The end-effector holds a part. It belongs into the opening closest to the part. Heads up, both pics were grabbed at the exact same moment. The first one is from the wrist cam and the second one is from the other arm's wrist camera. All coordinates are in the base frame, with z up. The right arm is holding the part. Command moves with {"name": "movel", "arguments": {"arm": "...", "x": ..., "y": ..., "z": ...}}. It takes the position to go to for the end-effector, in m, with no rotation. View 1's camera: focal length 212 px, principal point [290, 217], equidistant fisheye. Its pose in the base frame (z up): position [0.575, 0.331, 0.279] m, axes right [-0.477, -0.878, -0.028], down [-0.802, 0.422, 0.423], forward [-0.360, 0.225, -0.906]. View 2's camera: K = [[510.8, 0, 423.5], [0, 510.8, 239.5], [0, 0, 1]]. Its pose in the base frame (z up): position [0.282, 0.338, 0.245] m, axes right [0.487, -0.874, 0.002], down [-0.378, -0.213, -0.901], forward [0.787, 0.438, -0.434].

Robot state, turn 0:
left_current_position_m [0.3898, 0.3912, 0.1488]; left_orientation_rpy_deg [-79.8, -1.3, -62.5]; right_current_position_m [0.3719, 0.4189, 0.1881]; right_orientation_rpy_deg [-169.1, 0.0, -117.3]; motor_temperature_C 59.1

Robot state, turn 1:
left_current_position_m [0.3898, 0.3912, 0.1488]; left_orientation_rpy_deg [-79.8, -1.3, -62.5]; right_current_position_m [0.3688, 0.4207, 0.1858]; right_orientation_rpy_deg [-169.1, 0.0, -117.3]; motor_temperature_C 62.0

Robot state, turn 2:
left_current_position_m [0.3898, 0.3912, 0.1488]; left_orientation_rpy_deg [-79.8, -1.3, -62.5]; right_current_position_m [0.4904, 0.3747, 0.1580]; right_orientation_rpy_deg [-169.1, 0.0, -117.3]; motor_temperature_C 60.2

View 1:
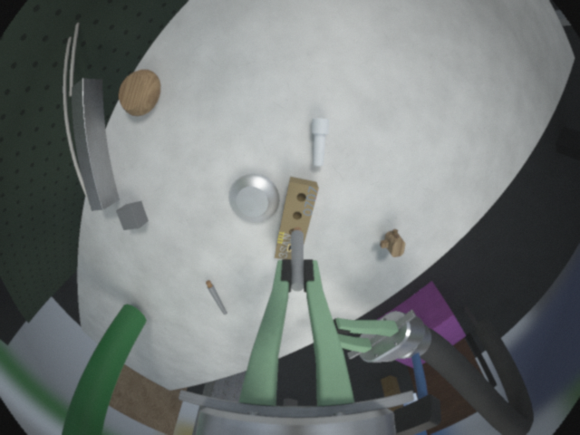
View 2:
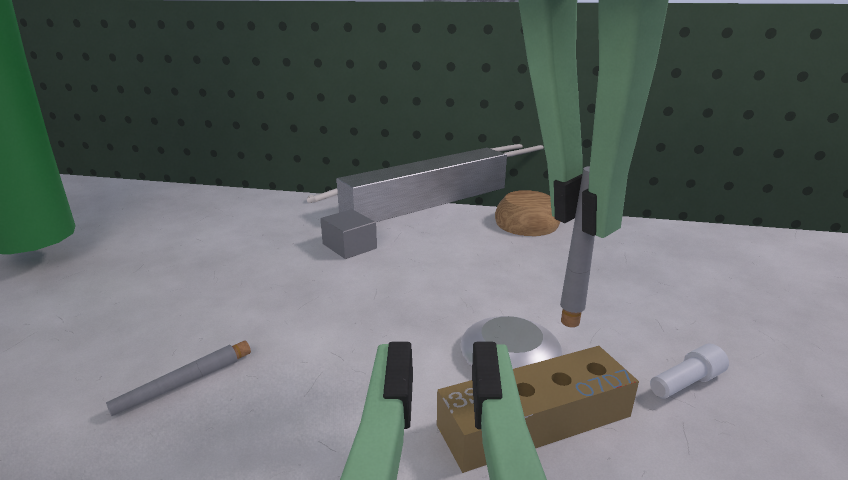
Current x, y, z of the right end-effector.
[0.4904, 0.3747, 0.1580]
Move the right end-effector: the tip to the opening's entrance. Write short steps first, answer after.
Now at [0.4904, 0.3747, 0.1580]
Move by [0.0000, 0.0000, -0.0341]
x: 0.4904 + 0.0000 = 0.4904
y: 0.3747 + 0.0000 = 0.3747
z: 0.1580 - 0.0341 = 0.1239
Final answer: {"name": "movel", "arguments": {"arm": "right", "x": 0.4904, "y": 0.3747, "z": 0.1239}}
